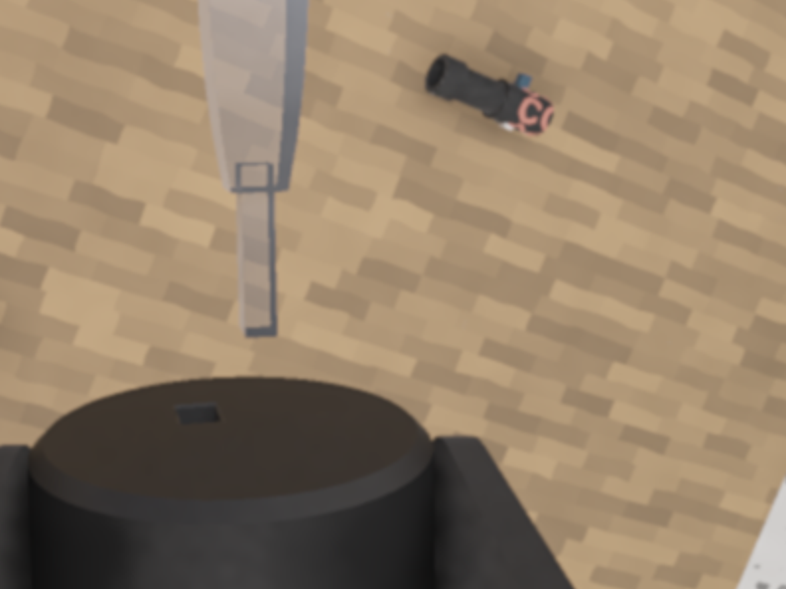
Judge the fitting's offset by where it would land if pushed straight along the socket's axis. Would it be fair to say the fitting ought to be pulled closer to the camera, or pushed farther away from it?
pulled
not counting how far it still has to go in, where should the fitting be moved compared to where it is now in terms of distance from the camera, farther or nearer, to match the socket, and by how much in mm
nearer, 3.0 mm
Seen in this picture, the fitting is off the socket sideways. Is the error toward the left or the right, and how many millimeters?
Toward the right, 7.2 mm
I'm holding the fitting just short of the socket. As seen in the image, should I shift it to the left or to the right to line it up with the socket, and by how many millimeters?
To the left, 7.2 mm
